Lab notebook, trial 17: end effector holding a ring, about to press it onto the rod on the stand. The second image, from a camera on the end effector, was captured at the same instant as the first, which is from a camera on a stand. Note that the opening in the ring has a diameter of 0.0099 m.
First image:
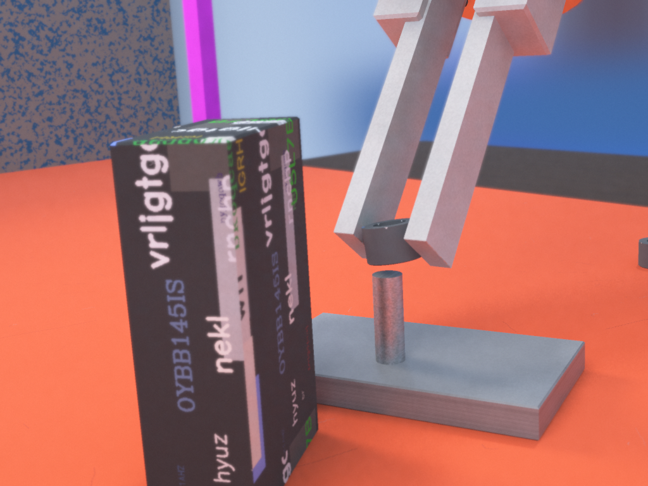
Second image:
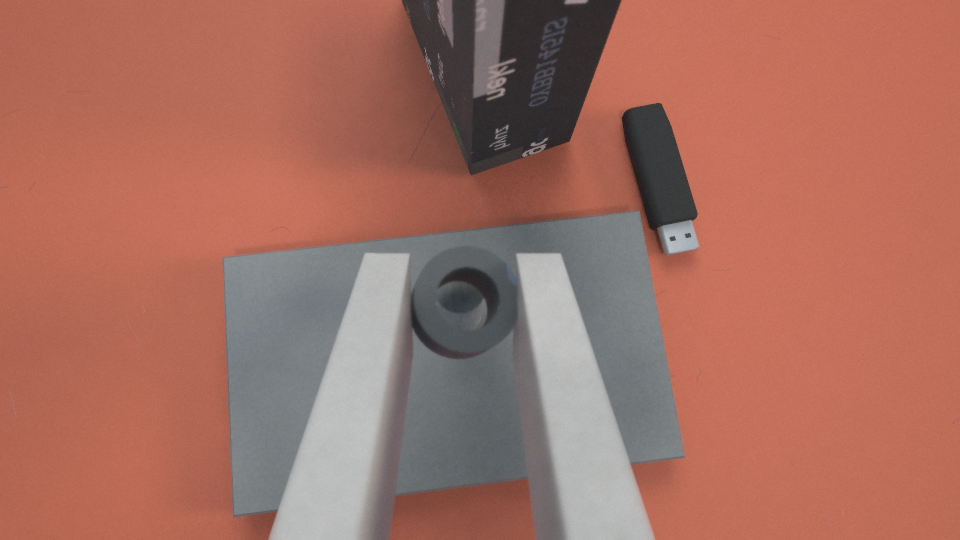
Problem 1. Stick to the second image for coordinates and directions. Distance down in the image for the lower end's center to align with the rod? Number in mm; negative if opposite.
-4.4
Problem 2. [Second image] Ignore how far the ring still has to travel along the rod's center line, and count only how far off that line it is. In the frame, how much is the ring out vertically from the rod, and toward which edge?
4.4 mm, toward the bottom edge
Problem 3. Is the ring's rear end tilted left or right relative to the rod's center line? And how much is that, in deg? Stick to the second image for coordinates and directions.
8° right
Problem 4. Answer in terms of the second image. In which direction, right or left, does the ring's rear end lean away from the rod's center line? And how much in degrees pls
8° right
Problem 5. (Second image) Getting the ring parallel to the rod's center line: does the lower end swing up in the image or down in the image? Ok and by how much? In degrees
1° down
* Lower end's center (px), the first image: [395, 259]
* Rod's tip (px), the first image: [387, 274]
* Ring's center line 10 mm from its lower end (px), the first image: [389, 226]
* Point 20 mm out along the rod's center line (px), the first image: [384, 206]
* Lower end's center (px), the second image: [458, 309]
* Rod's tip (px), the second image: [459, 288]
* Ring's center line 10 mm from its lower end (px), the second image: [467, 299]
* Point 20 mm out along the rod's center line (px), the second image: [459, 260]
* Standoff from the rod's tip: 3.4 mm
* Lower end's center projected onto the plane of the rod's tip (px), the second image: [458, 313]
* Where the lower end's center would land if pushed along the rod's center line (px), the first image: [395, 270]
